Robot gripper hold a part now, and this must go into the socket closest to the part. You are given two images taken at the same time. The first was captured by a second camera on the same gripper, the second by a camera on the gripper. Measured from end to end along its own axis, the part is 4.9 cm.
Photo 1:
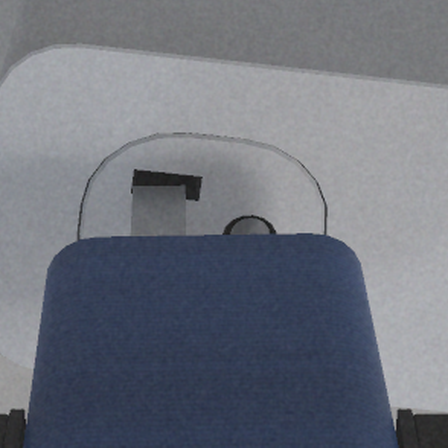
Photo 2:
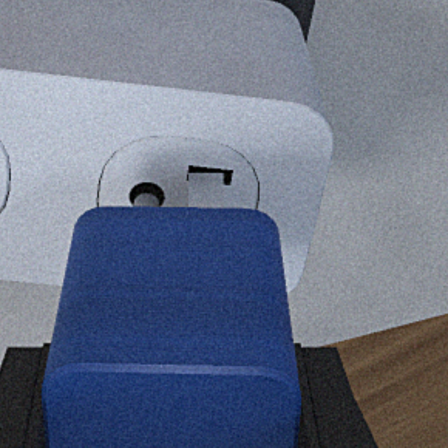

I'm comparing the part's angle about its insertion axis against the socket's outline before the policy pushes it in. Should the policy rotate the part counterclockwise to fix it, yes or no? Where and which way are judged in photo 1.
No.
